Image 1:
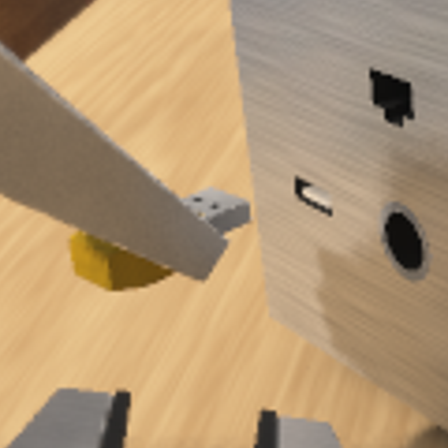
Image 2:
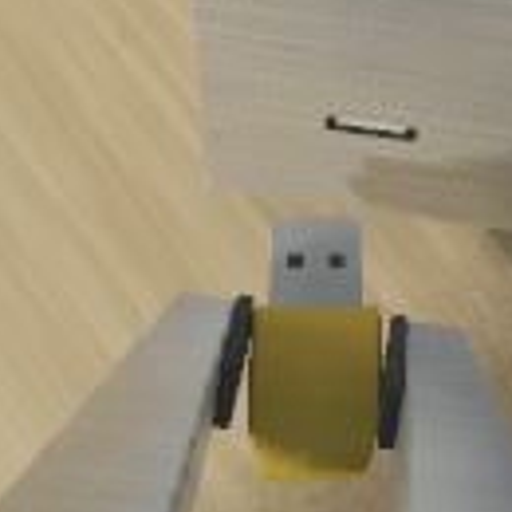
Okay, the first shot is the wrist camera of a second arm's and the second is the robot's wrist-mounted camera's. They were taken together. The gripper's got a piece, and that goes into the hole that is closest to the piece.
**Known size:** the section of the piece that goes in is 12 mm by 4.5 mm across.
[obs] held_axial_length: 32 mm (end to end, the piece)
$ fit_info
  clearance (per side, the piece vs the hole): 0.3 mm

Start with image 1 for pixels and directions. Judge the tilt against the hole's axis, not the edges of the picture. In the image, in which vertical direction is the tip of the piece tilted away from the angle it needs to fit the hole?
Up

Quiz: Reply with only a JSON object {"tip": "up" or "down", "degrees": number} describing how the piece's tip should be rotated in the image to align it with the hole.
{"tip": "down", "degrees": 3.4}

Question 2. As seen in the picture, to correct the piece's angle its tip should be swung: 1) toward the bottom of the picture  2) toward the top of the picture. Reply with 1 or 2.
1

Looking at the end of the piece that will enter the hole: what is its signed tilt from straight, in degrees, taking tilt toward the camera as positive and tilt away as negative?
-7.0°

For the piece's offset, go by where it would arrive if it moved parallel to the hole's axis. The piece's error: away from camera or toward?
Away from the camera.

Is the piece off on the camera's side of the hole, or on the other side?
the other side

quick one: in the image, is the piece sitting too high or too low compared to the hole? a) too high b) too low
a
